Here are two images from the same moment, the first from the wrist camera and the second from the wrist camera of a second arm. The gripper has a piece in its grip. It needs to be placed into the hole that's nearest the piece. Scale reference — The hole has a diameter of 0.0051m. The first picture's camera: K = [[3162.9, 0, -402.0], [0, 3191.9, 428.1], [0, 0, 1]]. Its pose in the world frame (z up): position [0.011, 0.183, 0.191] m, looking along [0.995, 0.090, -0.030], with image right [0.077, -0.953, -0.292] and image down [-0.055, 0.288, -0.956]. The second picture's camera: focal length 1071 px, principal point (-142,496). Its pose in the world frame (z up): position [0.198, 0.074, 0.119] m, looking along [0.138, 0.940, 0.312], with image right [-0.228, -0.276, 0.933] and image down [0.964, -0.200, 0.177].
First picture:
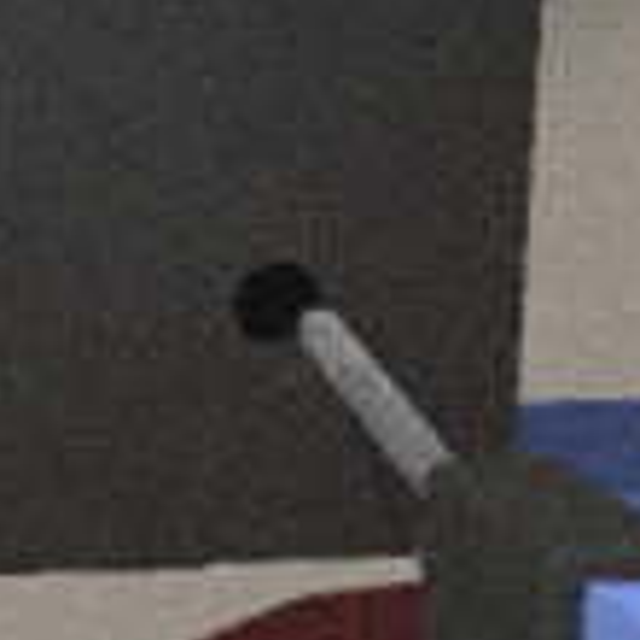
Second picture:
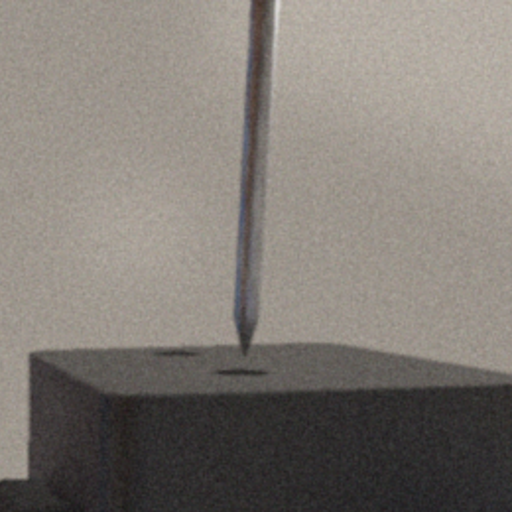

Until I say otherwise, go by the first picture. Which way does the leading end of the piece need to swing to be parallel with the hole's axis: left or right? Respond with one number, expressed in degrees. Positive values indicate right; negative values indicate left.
0
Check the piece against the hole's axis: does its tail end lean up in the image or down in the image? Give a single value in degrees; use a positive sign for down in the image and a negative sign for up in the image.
0
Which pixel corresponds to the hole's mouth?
(278,304)
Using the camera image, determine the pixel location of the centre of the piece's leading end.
(306,314)
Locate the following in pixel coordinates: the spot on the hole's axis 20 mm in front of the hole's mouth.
(360,413)
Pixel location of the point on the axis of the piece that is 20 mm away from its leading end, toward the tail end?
(393,422)
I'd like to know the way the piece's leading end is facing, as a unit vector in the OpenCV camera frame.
[0.00, -0.30, 0.95]
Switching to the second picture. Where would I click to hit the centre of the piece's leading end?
(244,356)
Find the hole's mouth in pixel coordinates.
(240,372)
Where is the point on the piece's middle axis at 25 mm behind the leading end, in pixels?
(260,65)
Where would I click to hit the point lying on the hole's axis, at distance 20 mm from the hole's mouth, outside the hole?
(251,147)
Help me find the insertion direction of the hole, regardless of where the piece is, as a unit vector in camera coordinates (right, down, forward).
[0.03, 0.98, 0.22]
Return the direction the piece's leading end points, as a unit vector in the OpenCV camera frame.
[0.02, 0.98, 0.22]
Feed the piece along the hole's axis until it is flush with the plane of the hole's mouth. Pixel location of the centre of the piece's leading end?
(243,373)
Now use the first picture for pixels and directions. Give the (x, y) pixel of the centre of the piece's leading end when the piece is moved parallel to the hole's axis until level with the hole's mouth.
(300,306)
